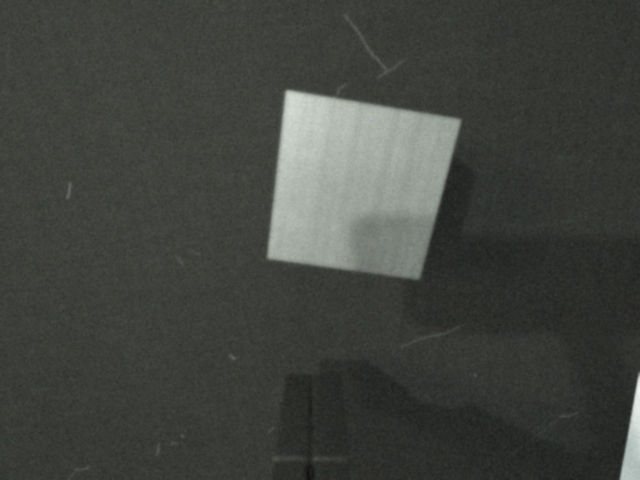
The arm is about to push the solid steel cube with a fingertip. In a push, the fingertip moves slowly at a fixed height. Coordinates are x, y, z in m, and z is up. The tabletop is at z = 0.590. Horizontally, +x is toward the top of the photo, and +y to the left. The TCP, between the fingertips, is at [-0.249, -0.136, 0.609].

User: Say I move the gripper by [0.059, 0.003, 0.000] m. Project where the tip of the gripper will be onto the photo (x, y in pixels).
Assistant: [300, 217]

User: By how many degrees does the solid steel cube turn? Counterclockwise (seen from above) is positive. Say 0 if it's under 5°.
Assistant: -19

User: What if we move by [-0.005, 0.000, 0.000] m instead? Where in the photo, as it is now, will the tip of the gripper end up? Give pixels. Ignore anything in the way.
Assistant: [312, 414]

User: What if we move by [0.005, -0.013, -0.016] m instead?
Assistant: [350, 356]

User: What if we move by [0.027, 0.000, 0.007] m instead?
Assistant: [311, 341]
